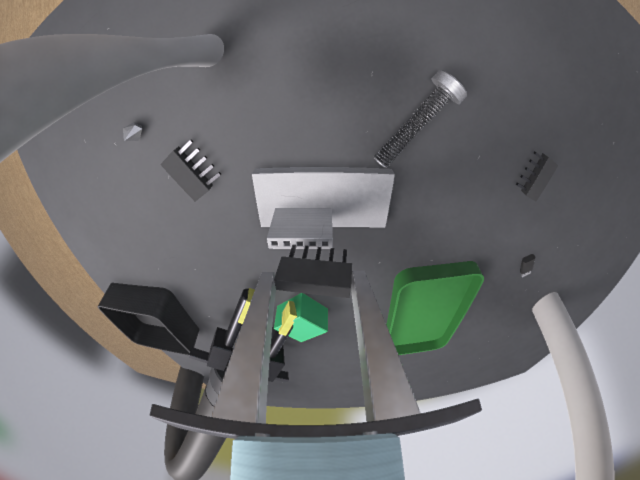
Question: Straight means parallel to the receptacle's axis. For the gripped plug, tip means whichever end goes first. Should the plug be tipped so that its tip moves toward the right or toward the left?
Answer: Its tip should move toward the left.
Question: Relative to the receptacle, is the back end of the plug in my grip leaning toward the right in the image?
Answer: No
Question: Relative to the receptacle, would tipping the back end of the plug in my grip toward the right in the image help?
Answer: Yes
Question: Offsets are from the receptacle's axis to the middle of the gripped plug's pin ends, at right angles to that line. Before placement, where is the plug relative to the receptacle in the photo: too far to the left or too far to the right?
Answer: It's too far to the right.
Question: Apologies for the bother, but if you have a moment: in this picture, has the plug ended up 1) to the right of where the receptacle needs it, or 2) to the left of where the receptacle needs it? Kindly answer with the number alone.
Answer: 1
